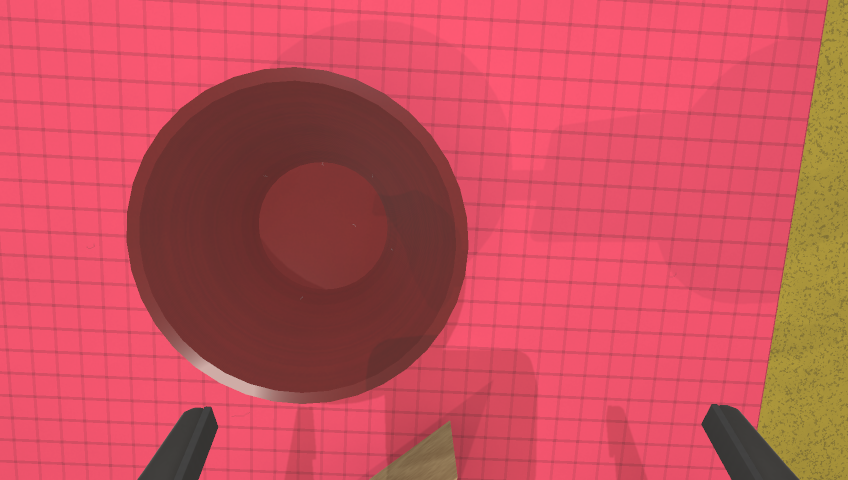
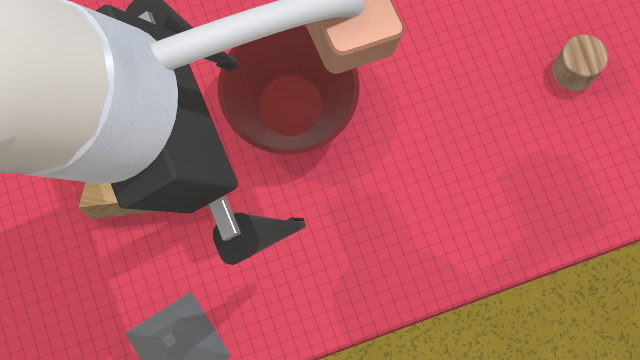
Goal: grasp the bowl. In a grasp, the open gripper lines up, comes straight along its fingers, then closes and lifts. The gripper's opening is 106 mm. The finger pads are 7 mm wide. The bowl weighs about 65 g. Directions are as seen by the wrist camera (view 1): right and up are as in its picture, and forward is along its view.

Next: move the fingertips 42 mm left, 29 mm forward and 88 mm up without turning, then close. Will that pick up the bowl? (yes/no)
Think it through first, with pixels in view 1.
Open fingertips: (106, 56) and (494, 58)
Their height above the table: 37 mm
Way in: clear.
The fingers overlap it by 7 mm from their tips.
They only catch its edge, so the first finger pushes it aside.
Answer: no

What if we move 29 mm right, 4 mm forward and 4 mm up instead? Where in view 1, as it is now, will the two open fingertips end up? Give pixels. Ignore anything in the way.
(352, 393) and (824, 391)

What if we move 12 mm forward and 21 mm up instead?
(236, 311) and (677, 310)
